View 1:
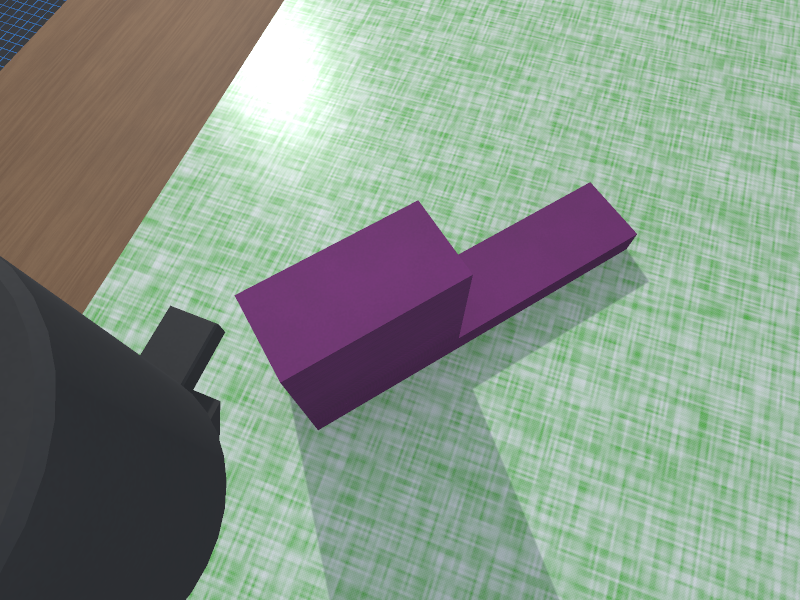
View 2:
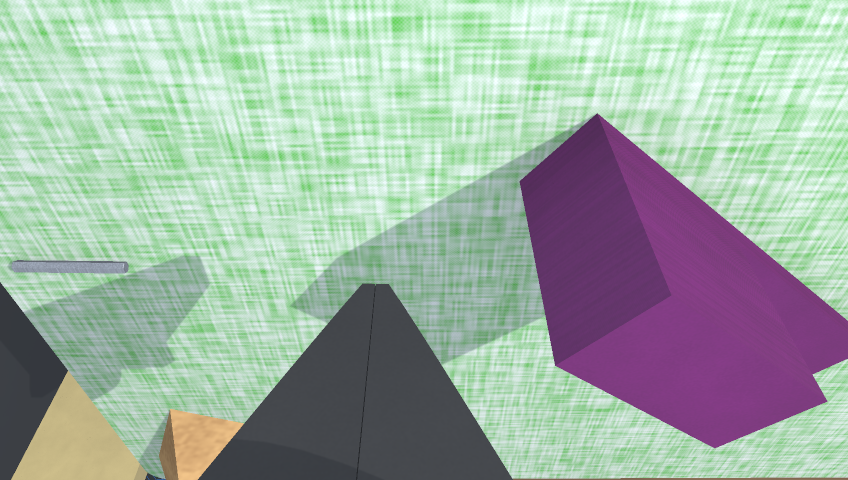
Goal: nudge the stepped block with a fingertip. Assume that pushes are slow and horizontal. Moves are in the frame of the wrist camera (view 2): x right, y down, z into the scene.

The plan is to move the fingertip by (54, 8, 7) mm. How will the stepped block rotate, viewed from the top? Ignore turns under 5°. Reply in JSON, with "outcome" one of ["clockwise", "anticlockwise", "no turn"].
{"outcome": "no turn"}

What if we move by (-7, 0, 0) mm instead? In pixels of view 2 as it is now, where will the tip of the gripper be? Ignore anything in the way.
(350, 301)

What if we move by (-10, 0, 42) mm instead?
(355, 287)

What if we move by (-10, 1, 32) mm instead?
(351, 292)

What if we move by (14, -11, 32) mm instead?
(432, 253)

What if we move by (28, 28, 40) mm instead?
(477, 376)

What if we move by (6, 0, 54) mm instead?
(408, 284)
